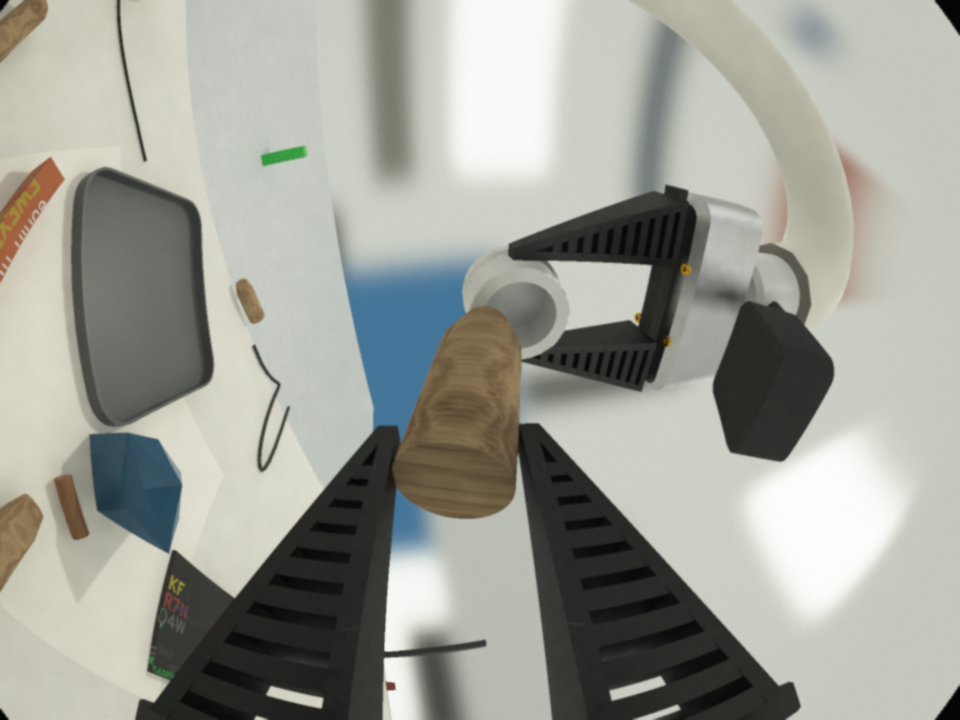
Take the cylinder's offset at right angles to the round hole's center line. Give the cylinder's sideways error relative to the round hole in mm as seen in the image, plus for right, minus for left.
-12.7 mm

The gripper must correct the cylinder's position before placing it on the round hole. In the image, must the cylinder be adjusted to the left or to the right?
To the right

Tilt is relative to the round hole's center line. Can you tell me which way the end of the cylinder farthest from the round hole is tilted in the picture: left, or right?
Left
